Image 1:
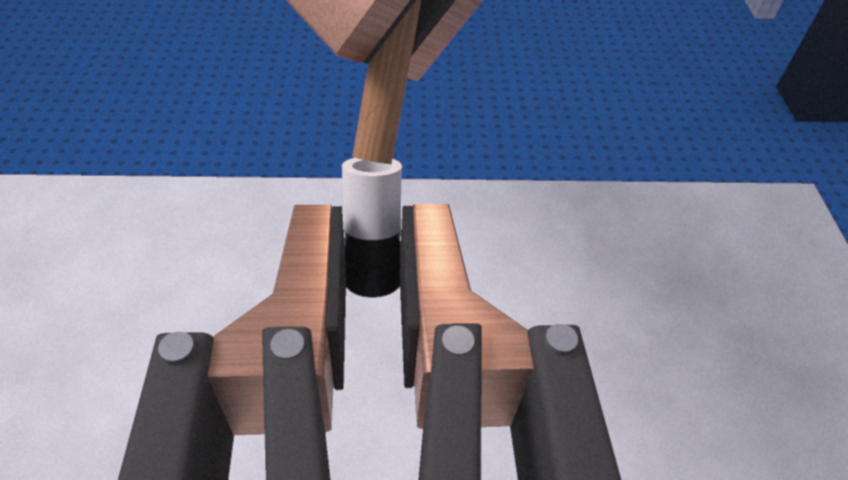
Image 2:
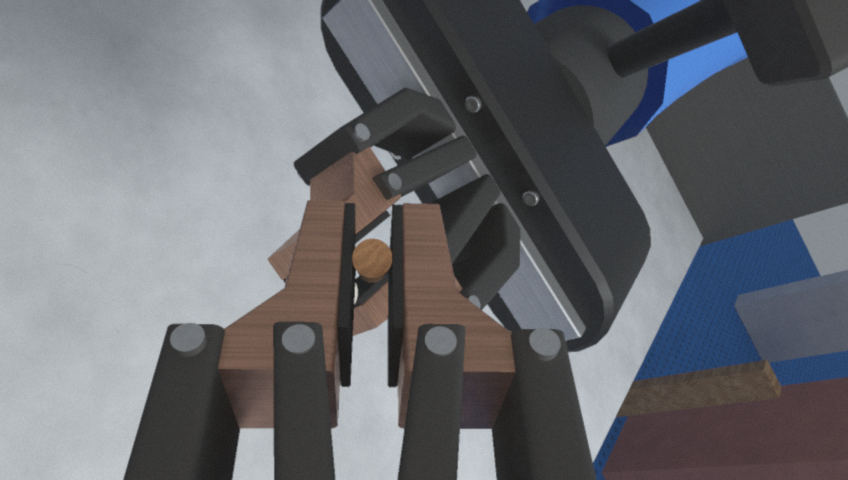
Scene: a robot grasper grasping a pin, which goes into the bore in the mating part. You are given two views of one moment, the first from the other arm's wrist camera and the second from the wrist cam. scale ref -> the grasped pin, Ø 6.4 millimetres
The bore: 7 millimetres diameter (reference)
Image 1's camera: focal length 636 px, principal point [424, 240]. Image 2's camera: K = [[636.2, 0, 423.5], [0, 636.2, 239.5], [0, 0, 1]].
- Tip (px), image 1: [372, 160]
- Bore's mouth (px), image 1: [372, 165]
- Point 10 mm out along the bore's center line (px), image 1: [371, 109]
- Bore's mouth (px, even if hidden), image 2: [335, 292]
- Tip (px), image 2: [372, 268]
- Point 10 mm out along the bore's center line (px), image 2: [347, 292]
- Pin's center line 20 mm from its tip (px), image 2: [372, 263]
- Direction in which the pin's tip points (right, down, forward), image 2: [-0.08, 0.09, 0.99]
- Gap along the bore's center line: 4.0 mm
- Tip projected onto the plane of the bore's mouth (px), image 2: [366, 269]
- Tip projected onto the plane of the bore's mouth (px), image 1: [372, 183]
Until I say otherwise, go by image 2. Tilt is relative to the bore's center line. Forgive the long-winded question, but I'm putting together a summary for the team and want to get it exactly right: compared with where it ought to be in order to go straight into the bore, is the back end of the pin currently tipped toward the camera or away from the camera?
Toward
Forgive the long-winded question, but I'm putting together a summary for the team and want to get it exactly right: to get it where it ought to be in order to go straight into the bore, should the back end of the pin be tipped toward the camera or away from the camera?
Away
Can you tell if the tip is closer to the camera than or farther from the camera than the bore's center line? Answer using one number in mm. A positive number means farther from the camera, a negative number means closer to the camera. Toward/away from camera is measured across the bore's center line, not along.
7.7
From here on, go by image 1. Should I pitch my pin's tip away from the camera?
Yes.
